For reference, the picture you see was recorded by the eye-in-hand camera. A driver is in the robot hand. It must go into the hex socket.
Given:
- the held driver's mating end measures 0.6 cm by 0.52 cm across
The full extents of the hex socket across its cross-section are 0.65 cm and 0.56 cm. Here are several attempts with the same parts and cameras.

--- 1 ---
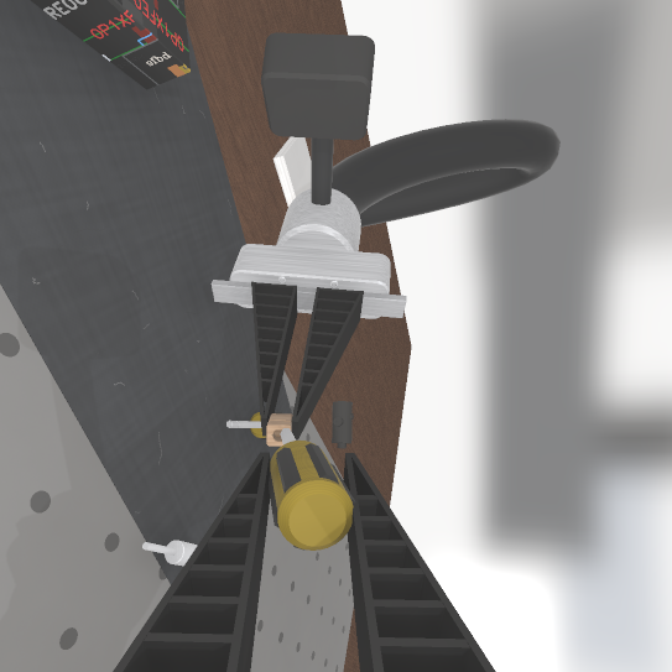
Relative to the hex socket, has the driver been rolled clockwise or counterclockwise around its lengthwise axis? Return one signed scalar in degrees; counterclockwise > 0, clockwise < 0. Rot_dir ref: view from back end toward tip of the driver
0
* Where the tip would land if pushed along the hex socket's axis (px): (286, 431)

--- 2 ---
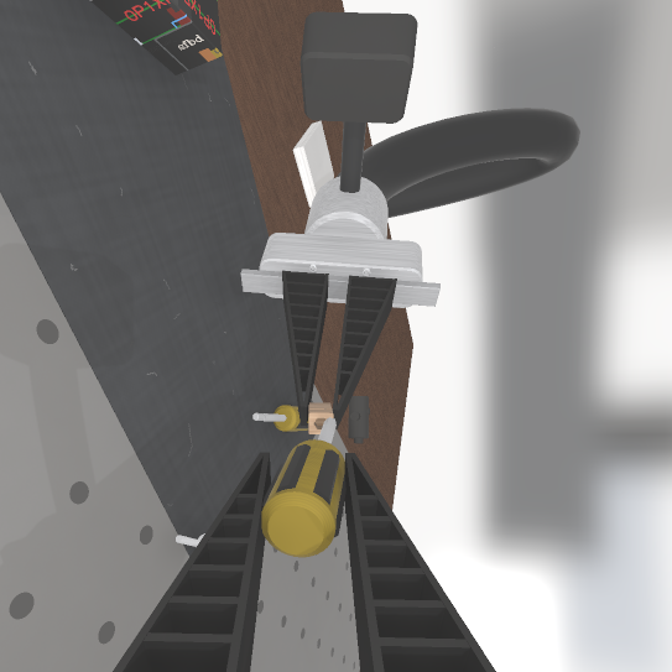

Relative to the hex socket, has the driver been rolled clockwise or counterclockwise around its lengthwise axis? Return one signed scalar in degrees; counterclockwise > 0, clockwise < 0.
-17

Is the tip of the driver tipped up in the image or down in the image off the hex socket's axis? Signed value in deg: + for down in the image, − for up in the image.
-5
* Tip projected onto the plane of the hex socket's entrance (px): (330, 422)
